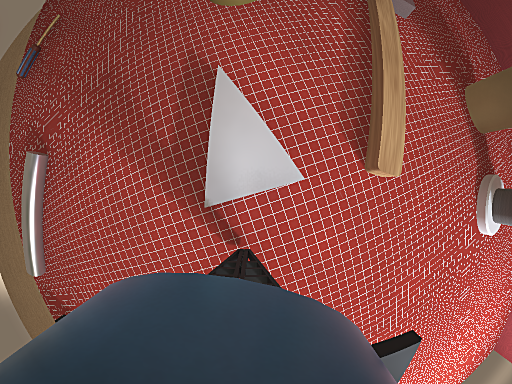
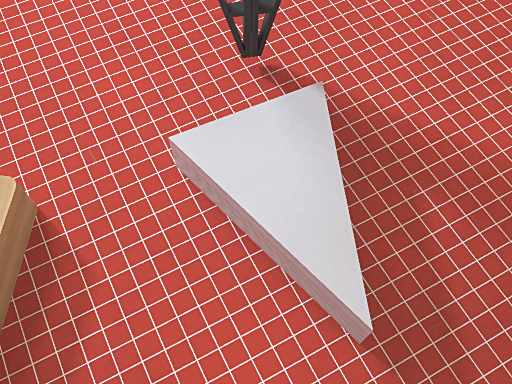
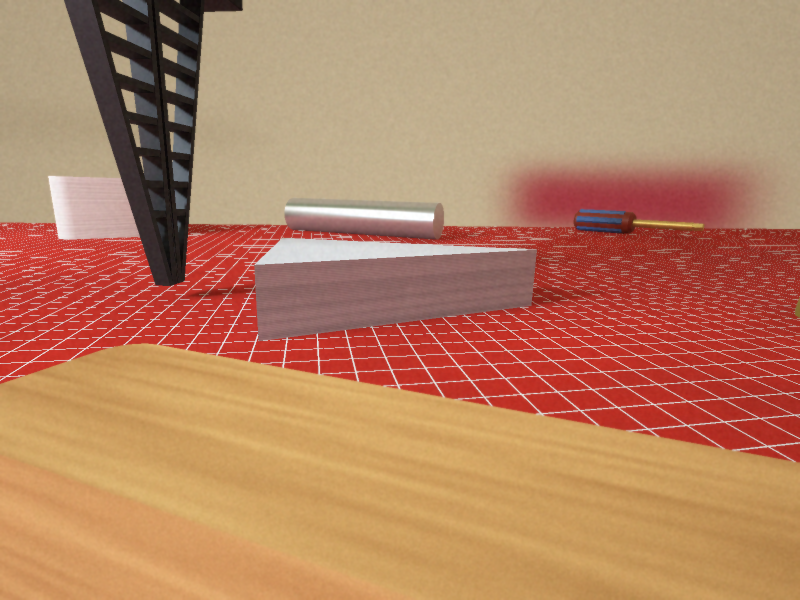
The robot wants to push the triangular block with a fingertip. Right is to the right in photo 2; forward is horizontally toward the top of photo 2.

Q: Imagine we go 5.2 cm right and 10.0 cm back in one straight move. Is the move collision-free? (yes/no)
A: no
